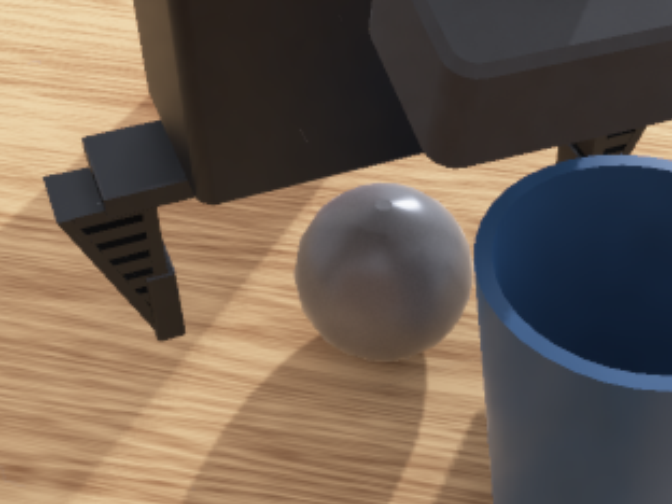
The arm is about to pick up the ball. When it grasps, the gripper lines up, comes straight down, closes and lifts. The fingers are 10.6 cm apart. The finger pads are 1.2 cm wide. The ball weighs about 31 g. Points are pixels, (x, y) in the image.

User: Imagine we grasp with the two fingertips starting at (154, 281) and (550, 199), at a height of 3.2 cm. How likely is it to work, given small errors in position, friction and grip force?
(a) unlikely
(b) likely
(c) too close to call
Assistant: c
